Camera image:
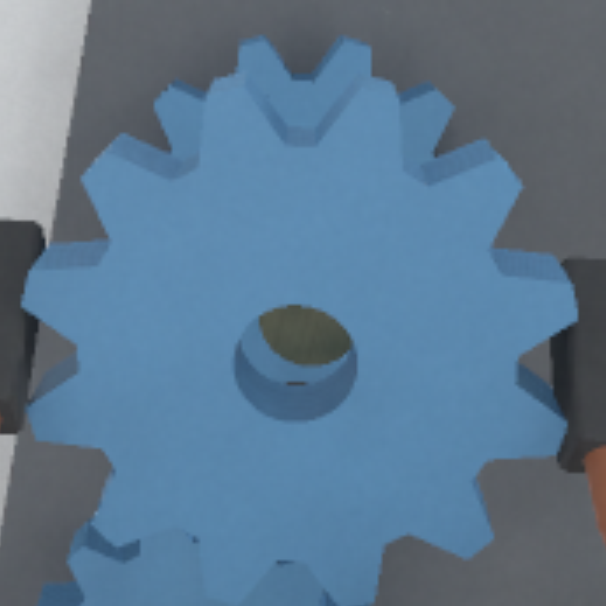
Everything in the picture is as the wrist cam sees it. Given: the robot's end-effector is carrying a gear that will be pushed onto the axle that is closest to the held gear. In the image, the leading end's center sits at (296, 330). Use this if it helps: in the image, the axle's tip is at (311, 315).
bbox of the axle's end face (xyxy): [258, 263, 365, 366]
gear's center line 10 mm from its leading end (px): (295, 363)
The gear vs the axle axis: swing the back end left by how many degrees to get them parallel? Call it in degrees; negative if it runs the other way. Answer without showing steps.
-2
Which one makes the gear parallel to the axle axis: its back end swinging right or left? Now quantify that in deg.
right, 2°
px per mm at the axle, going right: 9.2
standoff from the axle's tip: 8.0 mm
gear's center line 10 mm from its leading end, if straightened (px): (299, 359)
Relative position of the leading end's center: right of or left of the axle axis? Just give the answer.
left
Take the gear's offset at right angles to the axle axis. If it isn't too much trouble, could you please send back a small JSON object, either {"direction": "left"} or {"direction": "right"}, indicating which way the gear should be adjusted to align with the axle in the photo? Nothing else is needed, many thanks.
{"direction": "right"}
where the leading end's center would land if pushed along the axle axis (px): (294, 310)
